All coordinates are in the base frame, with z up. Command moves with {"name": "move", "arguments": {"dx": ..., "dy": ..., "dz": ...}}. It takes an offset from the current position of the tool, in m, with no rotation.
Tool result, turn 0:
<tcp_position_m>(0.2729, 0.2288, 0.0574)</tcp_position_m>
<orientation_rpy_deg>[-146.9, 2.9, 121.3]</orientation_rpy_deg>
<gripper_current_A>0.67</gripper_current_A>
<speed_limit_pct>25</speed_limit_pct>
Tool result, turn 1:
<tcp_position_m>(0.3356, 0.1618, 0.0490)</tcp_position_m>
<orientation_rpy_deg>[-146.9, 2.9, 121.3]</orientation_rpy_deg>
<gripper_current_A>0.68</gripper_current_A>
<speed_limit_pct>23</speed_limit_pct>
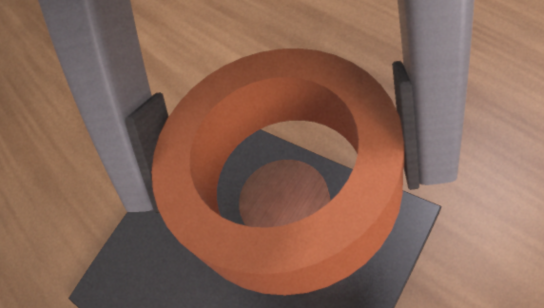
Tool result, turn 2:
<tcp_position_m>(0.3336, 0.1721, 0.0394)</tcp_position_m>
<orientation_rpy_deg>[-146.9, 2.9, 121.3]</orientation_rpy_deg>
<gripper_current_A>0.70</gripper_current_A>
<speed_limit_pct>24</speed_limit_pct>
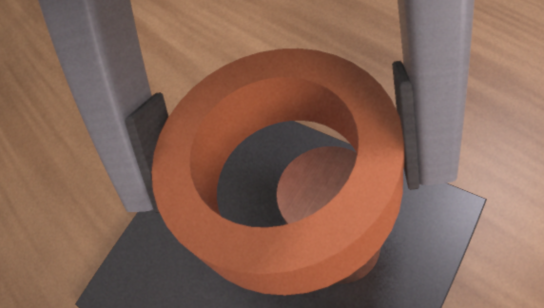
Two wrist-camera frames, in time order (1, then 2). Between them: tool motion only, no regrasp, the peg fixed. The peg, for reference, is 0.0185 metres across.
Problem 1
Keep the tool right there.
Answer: {"name": "move", "arguments": {"dx": 0.0000, "dy": 0.0000, "dz": 0.0000}}
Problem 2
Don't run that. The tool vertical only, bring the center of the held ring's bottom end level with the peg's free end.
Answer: {"name": "move", "arguments": {"dx": 0.0000, "dy": 0.0000, "dz": -0.0035}}
